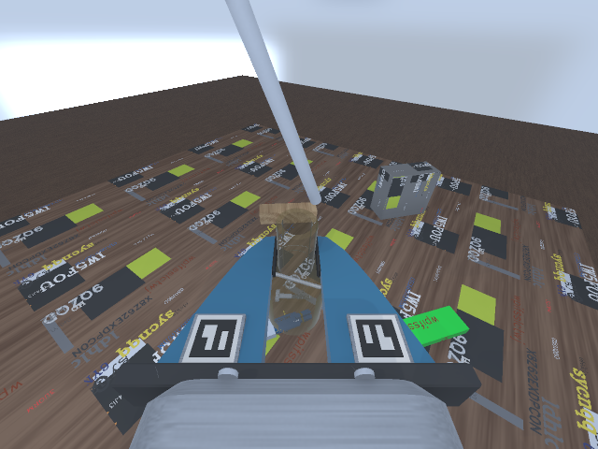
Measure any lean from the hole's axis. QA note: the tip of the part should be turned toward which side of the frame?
Left
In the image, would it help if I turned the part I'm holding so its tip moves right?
No
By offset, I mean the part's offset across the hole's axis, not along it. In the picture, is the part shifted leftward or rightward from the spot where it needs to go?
It's shifted rightward.
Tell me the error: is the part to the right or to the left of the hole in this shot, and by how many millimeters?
To the right, 7.3 millimeters
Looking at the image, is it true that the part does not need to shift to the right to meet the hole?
Yes
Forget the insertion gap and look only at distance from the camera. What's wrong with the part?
Too far from the camera.
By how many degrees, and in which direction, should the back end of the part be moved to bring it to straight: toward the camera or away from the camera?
7°, away from the camera
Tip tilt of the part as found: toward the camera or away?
As found, the tip is tilted 7° away from the camera.
